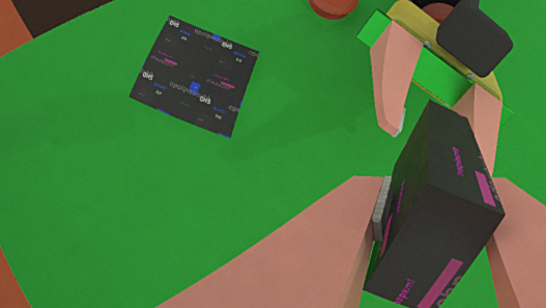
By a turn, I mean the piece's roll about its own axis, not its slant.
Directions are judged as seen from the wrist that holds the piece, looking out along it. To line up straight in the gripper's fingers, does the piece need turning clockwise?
No
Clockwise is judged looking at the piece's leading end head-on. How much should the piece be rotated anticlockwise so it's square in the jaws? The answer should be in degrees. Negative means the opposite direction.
-26
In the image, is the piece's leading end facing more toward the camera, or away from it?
Away
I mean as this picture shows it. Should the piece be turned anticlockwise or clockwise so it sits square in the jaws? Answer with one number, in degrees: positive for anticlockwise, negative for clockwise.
26
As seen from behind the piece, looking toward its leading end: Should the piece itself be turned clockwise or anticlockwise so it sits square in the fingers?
Anticlockwise
